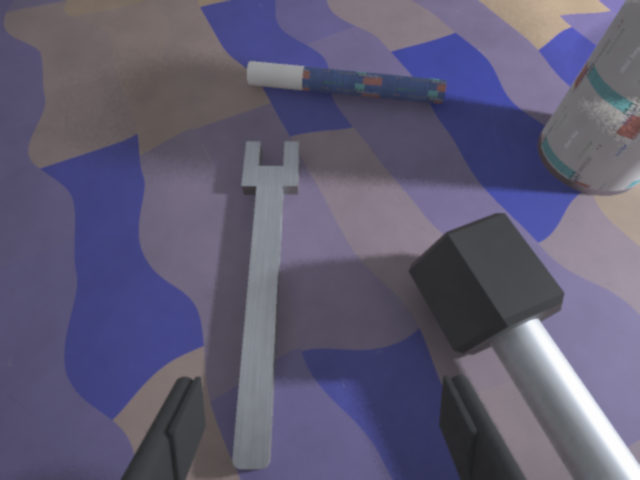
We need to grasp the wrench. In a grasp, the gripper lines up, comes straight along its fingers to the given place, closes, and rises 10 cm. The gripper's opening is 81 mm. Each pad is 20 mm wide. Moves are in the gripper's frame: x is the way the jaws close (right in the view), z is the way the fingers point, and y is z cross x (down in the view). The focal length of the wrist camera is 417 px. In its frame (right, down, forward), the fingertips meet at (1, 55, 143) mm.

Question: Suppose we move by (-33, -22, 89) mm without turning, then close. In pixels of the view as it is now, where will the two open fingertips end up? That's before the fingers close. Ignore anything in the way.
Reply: (183, 258) and (335, 257)

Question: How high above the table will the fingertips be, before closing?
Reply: 15 mm

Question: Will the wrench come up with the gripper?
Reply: Yes.

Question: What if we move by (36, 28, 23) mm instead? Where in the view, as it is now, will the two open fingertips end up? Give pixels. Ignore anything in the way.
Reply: (312, 423) and (508, 422)

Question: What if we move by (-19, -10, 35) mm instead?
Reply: (180, 327) and (373, 326)

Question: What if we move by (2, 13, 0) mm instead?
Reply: (213, 432) and (444, 431)

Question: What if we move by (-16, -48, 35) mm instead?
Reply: (176, 238) and (382, 237)
